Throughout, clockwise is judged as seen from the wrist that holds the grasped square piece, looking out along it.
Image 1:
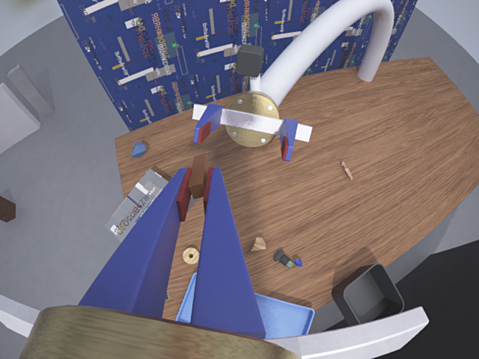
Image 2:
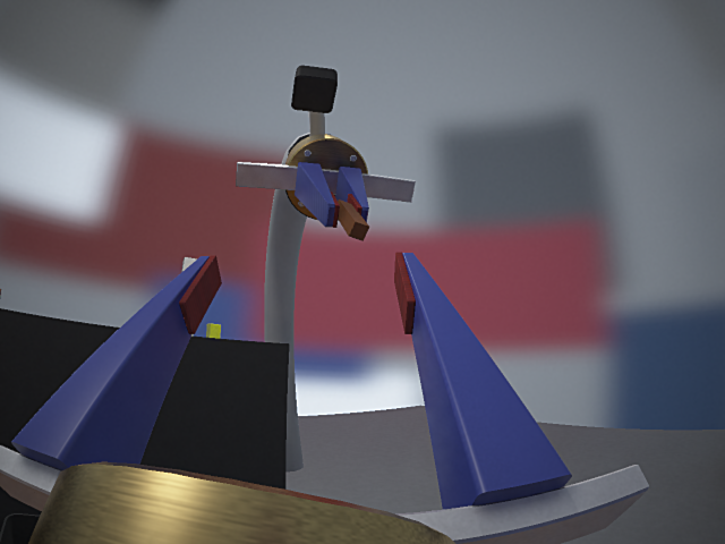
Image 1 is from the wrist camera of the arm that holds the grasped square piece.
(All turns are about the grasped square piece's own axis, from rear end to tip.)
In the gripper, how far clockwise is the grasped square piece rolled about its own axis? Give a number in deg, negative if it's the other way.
-16
